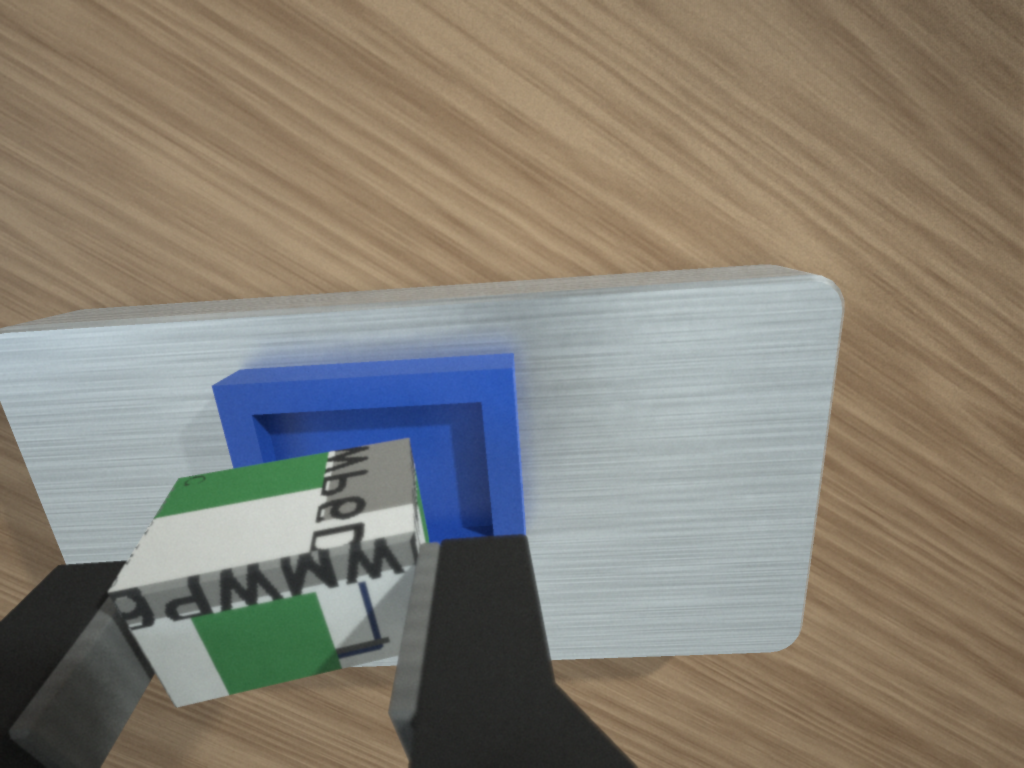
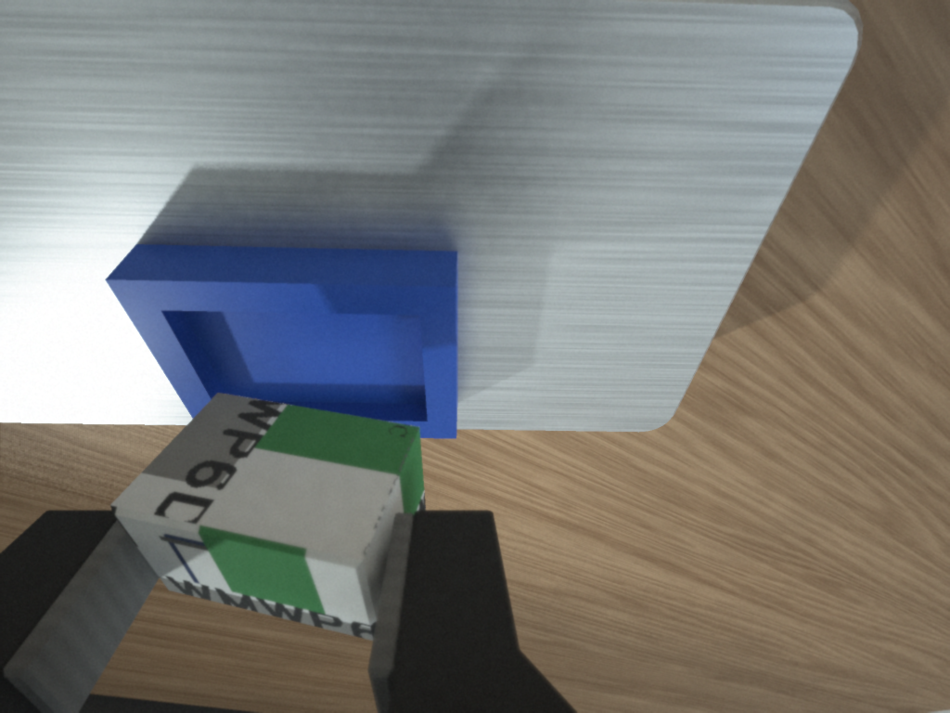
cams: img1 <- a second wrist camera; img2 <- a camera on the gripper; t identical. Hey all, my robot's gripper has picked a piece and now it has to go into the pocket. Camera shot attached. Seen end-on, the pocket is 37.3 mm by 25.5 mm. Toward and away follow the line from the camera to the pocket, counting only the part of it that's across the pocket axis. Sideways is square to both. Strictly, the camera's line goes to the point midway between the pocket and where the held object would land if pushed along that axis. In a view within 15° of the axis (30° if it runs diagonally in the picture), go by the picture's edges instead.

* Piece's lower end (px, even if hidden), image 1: [314, 507]
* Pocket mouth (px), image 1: [377, 479]
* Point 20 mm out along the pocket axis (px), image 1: [337, 553]
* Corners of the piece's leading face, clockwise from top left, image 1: [186, 478], [405, 440], [423, 532], [227, 571]
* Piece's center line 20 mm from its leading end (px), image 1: [290, 622]
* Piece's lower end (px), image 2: [328, 450]
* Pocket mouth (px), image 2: [309, 372]
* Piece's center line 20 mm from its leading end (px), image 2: [252, 576]
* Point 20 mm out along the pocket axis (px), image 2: [274, 481]
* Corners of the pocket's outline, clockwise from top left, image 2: [160, 310], [419, 315], [427, 421], [221, 418]
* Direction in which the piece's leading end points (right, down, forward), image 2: [0.21, -0.59, 0.78]
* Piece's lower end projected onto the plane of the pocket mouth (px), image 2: [344, 384]
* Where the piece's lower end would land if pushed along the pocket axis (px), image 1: [344, 465]
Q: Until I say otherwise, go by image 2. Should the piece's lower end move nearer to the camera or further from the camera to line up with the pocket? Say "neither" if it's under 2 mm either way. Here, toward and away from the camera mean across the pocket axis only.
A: neither
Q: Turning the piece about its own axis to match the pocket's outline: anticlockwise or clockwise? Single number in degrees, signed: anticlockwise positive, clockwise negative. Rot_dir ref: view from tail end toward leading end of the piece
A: -1
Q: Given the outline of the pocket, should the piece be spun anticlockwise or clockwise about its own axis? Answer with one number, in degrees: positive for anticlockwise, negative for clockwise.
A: -1
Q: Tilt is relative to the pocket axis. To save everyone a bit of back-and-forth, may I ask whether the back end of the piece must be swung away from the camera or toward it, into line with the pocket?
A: Away
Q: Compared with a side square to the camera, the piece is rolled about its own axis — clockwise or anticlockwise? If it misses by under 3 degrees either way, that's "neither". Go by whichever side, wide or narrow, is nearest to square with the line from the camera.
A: Anticlockwise
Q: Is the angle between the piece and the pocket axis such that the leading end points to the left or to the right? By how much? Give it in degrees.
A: Right, 14 degrees
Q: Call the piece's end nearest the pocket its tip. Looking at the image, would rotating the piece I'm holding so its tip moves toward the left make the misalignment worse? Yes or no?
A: No
